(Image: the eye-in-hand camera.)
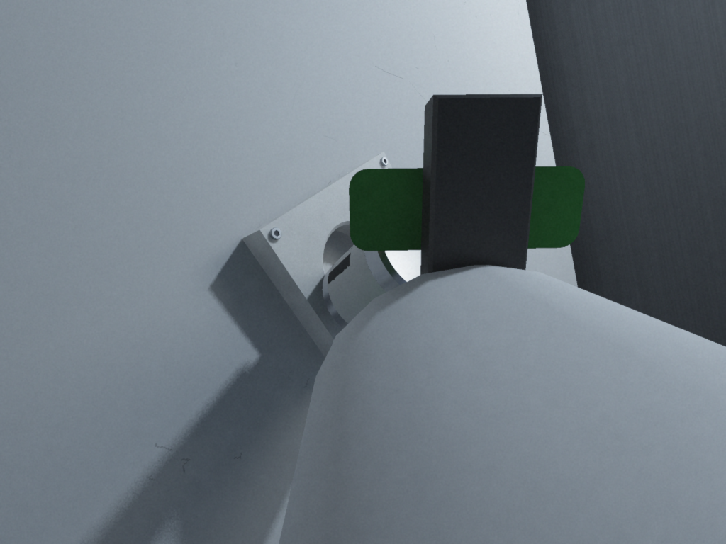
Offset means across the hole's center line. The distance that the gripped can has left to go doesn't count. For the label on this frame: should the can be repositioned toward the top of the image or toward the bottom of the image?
Top
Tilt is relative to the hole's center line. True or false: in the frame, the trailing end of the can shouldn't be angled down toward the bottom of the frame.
False
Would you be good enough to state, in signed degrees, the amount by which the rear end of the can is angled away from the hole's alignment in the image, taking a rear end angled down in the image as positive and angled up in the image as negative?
-21.7°
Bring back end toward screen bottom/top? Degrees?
Toward screen bottom, 21.7°
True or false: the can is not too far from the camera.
True
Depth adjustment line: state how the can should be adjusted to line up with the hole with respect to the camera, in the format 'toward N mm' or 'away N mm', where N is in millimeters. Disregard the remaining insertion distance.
away 11 mm
